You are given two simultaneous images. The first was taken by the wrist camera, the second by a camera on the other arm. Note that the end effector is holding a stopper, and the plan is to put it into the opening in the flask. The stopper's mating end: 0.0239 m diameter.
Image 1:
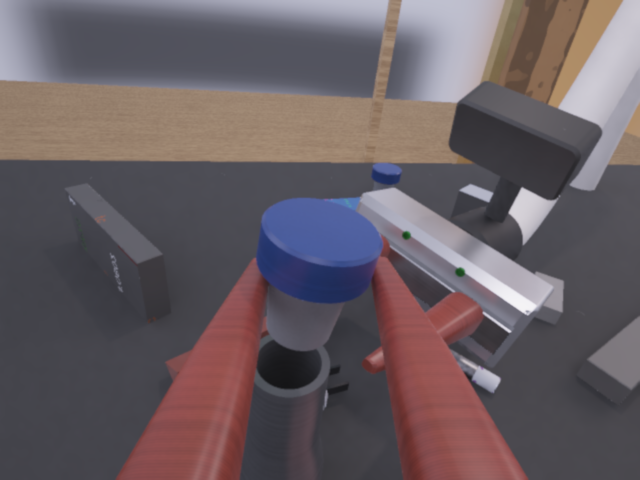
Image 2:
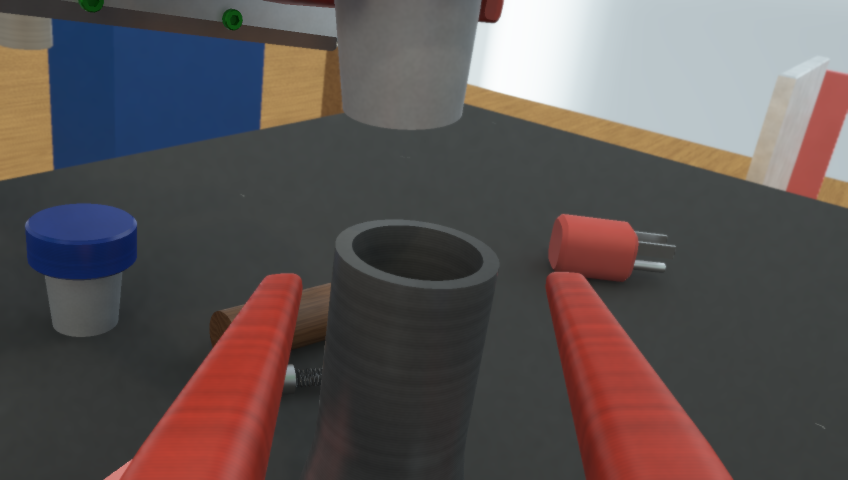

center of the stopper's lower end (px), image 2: [402, 109]
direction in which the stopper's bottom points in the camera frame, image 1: [-0.21, 0.83, 0.52]
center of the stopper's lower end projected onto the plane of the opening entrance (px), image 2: [385, 240]
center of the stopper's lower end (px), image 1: [298, 325]
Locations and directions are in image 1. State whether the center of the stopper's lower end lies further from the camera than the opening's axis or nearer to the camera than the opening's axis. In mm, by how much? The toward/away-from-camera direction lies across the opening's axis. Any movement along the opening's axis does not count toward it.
7 mm nearer
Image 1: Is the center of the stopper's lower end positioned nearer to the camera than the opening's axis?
yes
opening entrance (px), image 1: [289, 361]
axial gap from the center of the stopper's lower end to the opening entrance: 25 mm
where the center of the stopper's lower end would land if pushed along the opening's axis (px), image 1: [293, 376]
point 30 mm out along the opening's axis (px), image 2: [441, 89]
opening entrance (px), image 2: [417, 251]
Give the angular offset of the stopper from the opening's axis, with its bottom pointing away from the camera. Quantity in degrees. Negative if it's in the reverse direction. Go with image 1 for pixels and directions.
0
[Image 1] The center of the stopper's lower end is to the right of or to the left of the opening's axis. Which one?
right
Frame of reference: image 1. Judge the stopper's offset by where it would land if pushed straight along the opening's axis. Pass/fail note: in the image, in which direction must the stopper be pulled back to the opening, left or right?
Left
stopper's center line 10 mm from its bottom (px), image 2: [405, 52]
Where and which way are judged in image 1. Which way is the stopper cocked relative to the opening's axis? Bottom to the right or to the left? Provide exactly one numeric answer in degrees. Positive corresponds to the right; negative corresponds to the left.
-7
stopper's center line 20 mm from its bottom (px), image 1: [311, 276]
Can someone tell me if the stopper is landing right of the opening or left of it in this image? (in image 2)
It's landing left of it.
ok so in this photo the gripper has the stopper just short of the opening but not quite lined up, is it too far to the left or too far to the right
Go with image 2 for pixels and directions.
too far to the left
